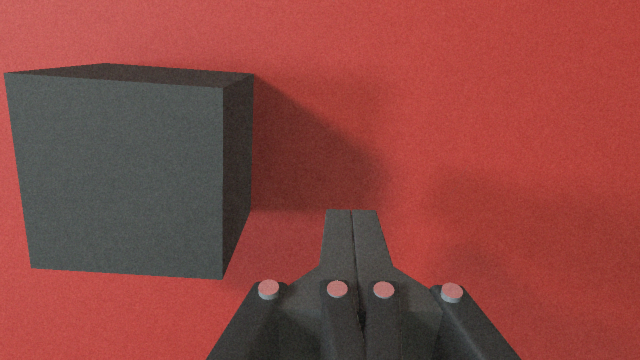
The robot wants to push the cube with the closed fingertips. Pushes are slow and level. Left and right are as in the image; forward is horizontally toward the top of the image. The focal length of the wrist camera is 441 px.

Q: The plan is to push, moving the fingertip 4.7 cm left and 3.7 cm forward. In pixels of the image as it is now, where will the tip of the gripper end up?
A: (180, 110)

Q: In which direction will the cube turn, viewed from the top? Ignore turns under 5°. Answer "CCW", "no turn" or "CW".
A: CCW
